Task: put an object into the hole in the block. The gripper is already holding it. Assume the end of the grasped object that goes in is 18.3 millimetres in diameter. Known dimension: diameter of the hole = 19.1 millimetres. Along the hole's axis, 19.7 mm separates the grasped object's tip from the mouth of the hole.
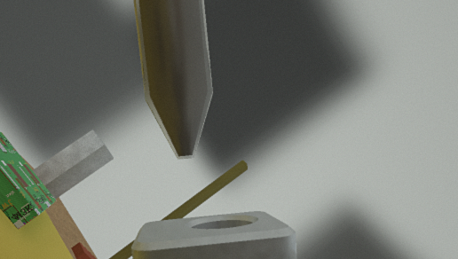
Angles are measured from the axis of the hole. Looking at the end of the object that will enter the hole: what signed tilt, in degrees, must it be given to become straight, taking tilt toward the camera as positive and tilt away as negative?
-2°
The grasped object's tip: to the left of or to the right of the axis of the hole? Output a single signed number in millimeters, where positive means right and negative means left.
-8.7
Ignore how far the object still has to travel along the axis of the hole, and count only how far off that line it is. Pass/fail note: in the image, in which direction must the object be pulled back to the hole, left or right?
Right
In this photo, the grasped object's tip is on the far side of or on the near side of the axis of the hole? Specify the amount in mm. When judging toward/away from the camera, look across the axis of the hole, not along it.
Near side, 7.5 mm
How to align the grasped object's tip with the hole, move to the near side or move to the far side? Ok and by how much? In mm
Far side, 7.5 mm
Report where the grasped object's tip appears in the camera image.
(185, 158)
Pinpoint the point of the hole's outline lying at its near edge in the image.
(223, 227)
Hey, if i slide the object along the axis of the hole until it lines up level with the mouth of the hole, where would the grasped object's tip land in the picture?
(192, 228)
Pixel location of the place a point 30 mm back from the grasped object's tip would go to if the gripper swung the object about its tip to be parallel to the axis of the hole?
(175, 43)
